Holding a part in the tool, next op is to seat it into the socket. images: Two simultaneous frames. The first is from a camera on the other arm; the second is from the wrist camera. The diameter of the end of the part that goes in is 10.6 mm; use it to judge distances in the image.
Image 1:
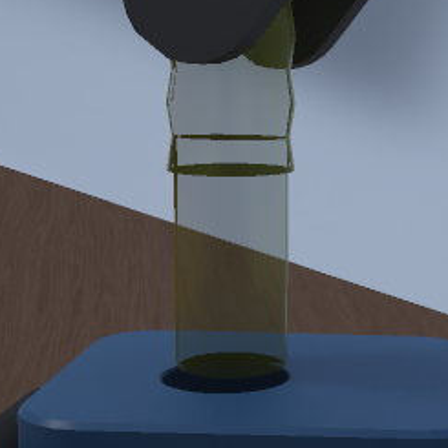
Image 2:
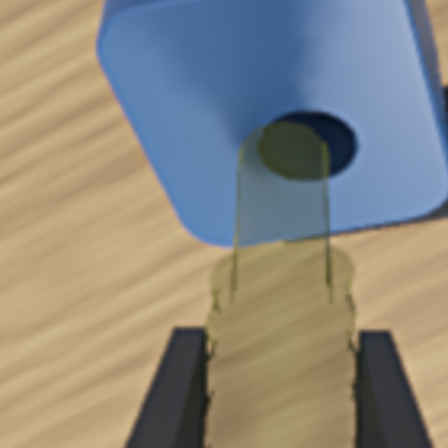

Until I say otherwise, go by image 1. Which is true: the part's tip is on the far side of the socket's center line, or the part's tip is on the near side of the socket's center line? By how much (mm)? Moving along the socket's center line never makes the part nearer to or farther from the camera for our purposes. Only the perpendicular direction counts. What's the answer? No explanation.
3 mm to the far side
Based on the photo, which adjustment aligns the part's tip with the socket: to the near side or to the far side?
near side
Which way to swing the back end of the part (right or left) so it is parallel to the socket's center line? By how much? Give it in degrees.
0°
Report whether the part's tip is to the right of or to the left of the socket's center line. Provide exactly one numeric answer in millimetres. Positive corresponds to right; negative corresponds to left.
1
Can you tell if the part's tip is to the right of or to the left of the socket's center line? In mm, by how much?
1 mm right
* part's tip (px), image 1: (231, 364)
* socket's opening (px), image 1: (225, 376)
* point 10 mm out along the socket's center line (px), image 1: (225, 270)
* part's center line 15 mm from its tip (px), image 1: (231, 209)
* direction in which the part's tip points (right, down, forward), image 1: [-0.02, 0.99, 0.15]
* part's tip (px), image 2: (283, 153)
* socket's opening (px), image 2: (308, 147)
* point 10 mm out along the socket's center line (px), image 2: (308, 209)
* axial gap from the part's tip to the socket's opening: 0 mm
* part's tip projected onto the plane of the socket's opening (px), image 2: (283, 151)
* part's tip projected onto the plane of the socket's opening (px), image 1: (231, 367)
